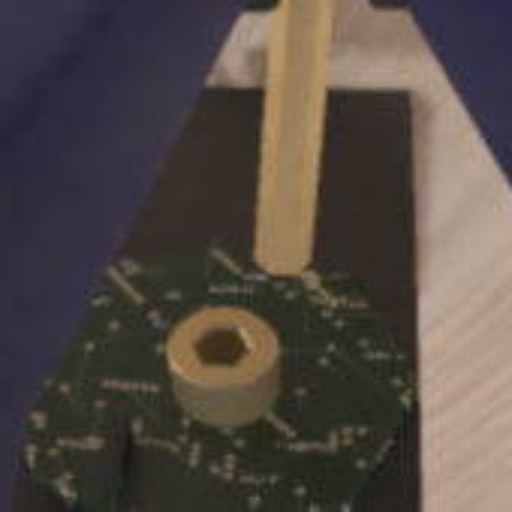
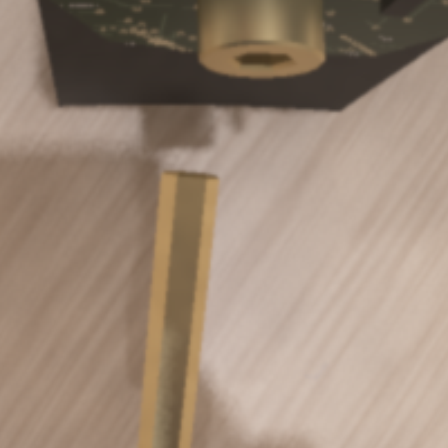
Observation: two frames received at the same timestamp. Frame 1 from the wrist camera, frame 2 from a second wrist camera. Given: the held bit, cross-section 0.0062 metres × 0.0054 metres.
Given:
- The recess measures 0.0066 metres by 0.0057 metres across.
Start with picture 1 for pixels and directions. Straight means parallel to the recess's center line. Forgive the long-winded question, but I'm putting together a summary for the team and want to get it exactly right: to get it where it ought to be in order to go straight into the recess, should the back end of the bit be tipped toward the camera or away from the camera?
Toward
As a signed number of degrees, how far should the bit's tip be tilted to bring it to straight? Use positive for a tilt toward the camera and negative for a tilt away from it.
-12°
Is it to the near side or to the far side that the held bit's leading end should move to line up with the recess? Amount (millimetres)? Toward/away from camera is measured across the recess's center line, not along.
Near side, 2.1 mm
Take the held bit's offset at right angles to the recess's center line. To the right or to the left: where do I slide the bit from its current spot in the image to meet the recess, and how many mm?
To the left, 7.7 mm
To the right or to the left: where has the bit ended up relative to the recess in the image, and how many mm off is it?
To the right, 7.7 mm
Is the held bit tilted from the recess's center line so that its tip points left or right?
Left
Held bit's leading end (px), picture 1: [281, 263]
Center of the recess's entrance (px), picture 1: [222, 345]
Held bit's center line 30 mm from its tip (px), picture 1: [301, 27]
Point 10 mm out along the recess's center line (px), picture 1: [215, 292]
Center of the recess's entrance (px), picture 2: [262, 61]
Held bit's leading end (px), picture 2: [190, 172]
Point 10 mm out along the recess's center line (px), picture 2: [264, 151]
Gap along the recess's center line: 11.9 mm
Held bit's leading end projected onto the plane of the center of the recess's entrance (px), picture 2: [188, 68]
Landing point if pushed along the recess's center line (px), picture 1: [285, 327]
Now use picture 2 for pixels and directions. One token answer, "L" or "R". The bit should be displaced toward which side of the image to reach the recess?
R
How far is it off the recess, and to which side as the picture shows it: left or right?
7.7 mm to the left
